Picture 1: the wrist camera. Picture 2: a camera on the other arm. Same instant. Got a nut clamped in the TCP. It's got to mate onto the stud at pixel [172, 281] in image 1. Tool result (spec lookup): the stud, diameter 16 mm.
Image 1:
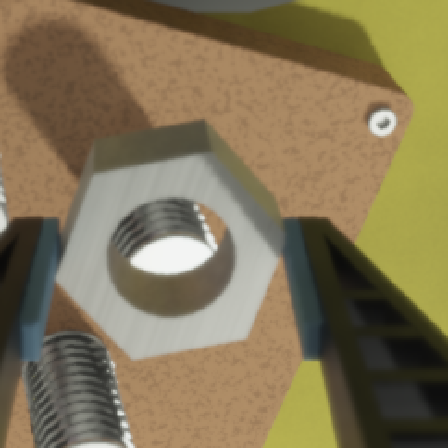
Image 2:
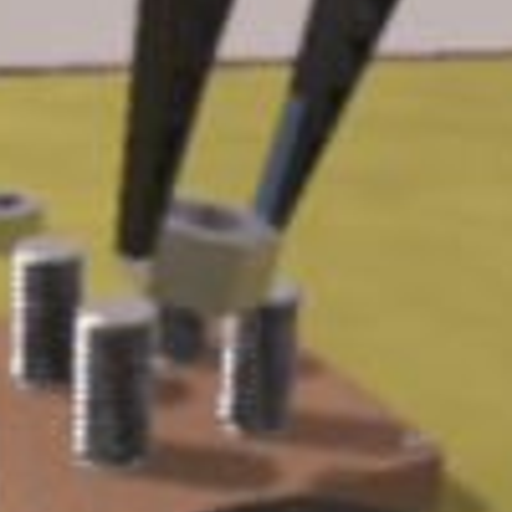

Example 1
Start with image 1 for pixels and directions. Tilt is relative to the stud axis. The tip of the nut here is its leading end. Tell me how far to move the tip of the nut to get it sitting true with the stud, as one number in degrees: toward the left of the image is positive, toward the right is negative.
6°

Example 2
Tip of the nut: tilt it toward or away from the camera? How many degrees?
Toward, 10°

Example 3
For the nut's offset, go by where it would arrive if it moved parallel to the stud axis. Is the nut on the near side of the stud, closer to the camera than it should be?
Yes

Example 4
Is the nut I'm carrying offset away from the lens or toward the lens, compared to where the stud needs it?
It's offset toward the lens.

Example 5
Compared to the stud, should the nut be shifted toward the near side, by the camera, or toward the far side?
Toward the far side, 15.9 mm.
